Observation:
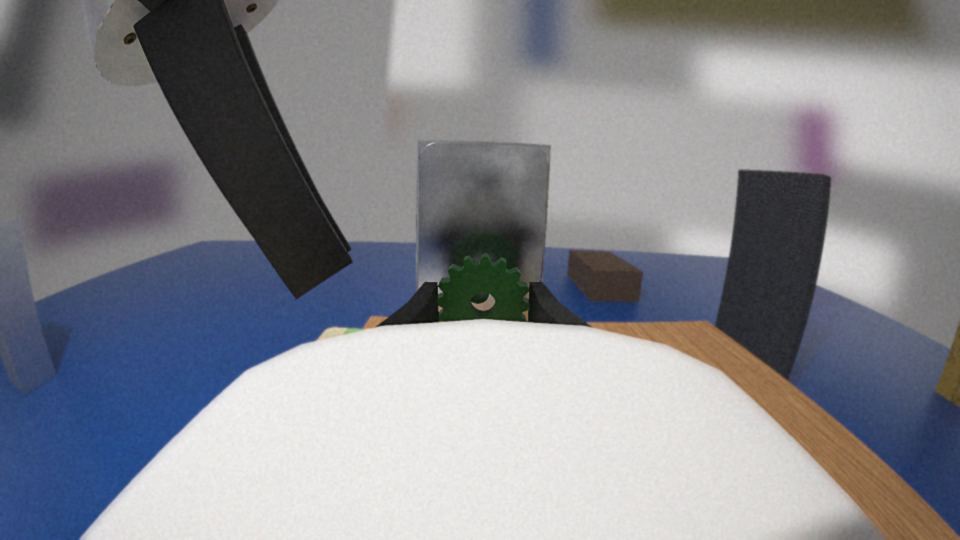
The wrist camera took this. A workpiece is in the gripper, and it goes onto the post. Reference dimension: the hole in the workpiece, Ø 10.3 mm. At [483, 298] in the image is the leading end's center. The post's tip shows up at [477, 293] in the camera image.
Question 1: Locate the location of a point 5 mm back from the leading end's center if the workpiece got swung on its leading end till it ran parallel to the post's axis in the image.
[483, 302]
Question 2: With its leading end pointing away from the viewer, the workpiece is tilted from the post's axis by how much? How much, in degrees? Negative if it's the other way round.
+2
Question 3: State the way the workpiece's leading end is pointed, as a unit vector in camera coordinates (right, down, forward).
[0.02, -0.23, 0.97]
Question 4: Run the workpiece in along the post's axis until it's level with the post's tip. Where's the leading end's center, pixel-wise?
[483, 293]
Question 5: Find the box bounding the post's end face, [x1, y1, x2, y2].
[466, 282, 489, 303]
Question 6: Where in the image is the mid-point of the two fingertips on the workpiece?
[483, 309]
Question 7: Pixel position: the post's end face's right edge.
[489, 293]
